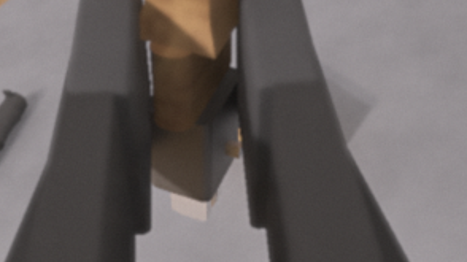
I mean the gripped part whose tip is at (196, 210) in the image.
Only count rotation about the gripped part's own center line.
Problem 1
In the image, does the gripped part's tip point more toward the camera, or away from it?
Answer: away
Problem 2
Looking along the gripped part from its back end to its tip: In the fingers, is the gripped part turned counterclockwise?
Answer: no
